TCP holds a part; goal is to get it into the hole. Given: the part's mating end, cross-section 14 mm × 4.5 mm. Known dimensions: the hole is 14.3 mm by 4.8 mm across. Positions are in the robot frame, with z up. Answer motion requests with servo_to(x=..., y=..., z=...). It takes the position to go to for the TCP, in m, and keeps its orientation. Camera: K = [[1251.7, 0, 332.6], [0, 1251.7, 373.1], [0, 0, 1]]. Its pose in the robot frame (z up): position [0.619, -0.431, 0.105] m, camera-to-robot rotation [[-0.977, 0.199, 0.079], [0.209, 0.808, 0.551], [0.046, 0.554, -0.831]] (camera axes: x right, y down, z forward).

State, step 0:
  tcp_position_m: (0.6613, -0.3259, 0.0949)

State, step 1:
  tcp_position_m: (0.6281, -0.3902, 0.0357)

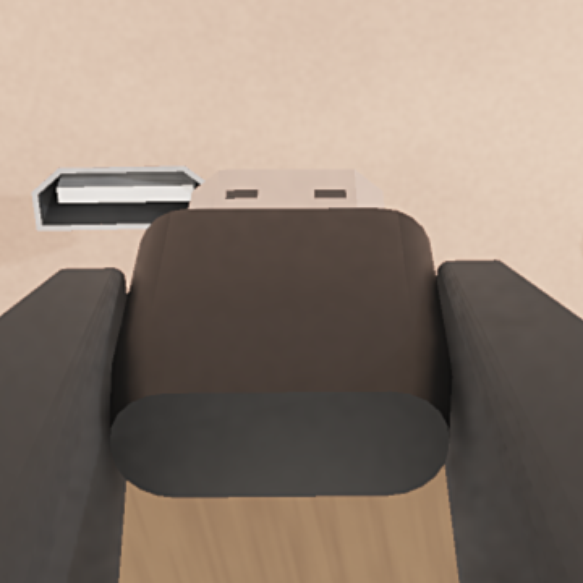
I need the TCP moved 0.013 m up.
servo_to(x=0.6281, y=-0.3902, z=0.0487)

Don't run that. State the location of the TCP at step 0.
(0.6613, -0.3259, 0.0949)

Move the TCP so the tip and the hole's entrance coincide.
servo_to(x=0.6423, y=-0.3879, z=0.0248)
